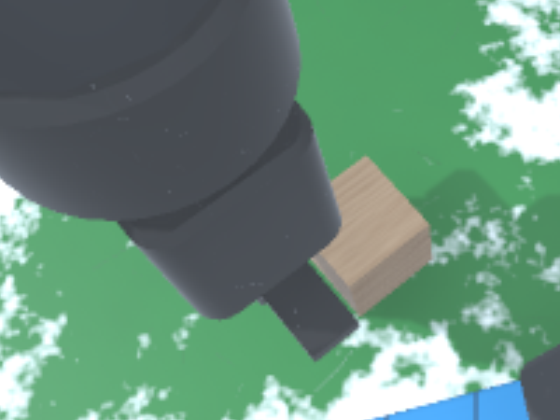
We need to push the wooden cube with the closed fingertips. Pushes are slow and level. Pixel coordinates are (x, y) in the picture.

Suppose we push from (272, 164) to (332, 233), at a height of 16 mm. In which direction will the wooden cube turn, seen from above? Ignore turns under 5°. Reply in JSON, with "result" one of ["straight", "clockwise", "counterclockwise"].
{"result": "counterclockwise"}
